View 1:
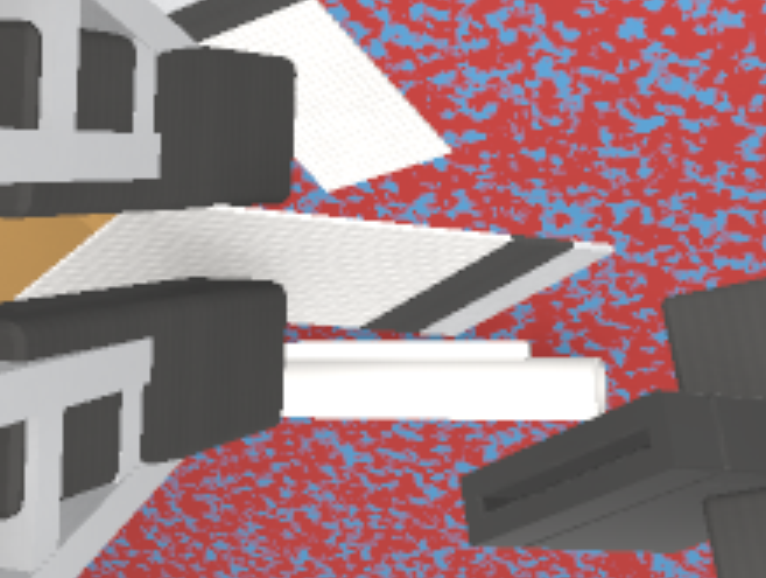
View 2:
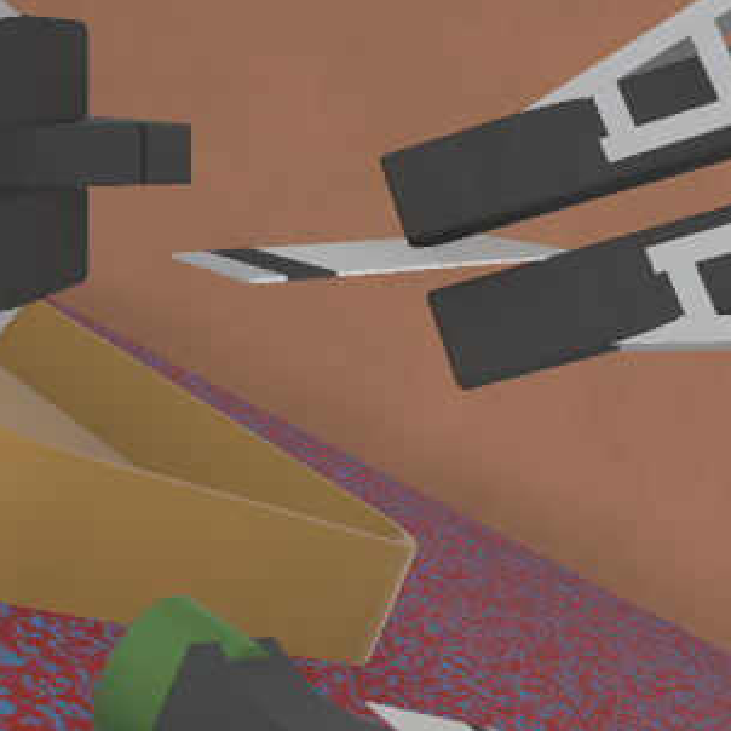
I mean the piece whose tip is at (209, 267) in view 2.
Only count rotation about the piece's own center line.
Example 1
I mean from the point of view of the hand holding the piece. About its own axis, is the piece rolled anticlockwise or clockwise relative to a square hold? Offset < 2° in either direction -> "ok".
Anticlockwise
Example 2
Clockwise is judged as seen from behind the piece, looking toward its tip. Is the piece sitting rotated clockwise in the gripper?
No
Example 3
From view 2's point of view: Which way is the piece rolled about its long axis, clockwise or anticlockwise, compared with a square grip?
Clockwise
